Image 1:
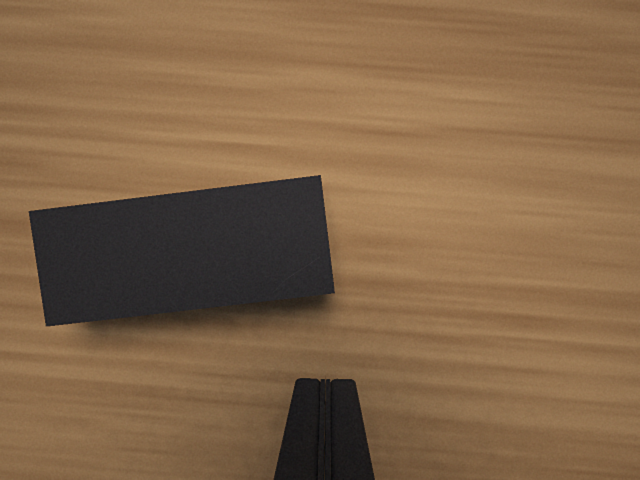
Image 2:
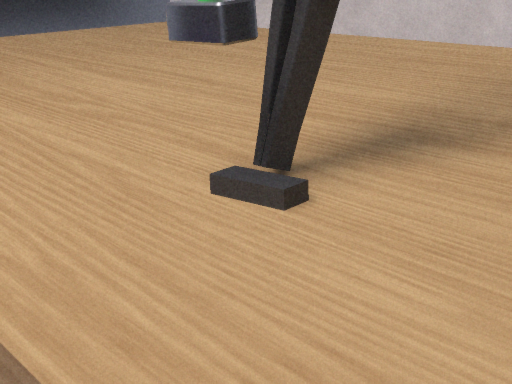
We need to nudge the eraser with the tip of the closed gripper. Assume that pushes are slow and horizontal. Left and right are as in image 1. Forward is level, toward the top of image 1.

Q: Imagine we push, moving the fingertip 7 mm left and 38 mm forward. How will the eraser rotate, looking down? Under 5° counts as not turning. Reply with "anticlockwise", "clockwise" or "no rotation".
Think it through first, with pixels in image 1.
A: The push goes from [325, 422] to [290, 247].
In image 1, it goes mostly up.
The center of mass is at [192, 249].
The push's line passes right of the center of mass.
Pushing up, right of the center of mass, turns it counterclockwise.
Answer: anticlockwise

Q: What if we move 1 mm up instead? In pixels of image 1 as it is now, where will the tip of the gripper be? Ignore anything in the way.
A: [324, 424]
